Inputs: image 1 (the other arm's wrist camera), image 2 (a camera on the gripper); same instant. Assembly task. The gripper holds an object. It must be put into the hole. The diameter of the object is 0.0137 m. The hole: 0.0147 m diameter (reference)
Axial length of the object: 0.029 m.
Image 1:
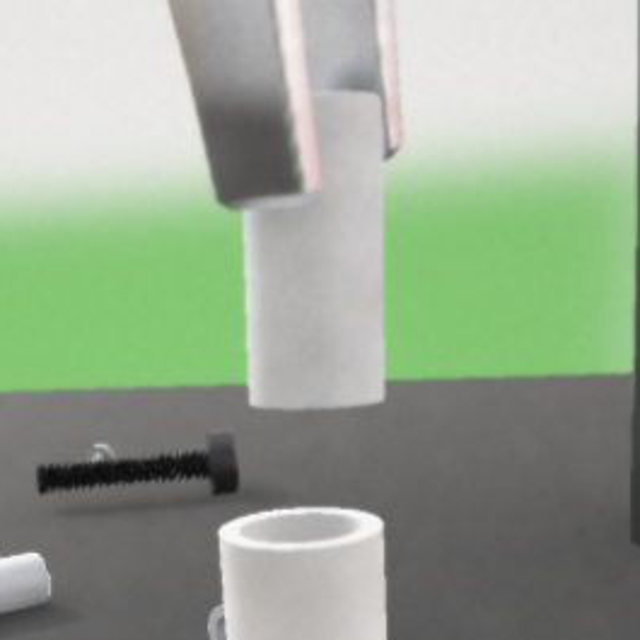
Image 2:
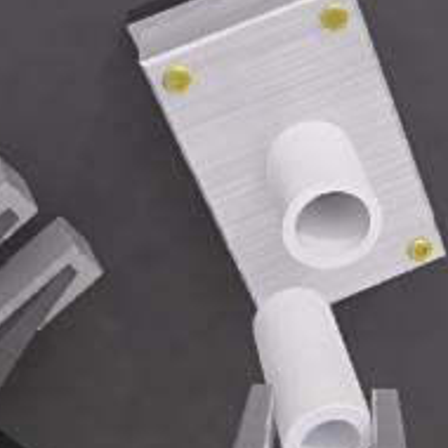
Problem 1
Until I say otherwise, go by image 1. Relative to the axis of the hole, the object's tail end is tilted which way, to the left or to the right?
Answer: Right
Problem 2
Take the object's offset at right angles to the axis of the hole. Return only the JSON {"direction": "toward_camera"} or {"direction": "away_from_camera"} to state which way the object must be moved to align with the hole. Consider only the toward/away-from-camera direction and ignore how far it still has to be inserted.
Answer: {"direction": "away_from_camera"}
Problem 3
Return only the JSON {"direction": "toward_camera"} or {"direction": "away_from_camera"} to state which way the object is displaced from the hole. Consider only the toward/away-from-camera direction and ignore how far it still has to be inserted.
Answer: {"direction": "toward_camera"}
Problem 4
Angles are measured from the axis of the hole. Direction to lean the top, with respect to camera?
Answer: Toward the camera.
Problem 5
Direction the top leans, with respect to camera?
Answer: Away from the camera.
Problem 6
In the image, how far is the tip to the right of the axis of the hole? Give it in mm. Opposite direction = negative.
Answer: 2
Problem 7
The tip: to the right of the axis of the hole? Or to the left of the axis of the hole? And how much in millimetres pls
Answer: 2 mm right
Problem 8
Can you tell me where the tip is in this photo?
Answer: (316,401)
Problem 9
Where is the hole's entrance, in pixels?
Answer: (300,527)
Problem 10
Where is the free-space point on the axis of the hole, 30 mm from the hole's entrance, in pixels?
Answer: (286,265)
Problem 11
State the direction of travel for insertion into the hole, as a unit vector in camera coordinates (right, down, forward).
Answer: [0.08, 0.96, 0.27]
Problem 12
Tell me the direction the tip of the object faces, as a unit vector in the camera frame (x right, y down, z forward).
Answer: [0.05, 0.97, 0.24]
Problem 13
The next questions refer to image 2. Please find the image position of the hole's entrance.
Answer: (332,225)
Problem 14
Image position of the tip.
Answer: (292,321)
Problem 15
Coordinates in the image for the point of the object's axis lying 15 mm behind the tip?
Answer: (310,379)
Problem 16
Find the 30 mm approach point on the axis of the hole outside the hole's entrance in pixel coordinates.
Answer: (367,323)
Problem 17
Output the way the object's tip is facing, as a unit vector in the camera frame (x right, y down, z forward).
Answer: [-0.27, -0.36, 0.89]
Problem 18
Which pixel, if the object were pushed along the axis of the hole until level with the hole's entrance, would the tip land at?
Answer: (279,267)
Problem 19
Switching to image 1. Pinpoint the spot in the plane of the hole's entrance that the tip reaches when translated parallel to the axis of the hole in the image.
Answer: (323,555)
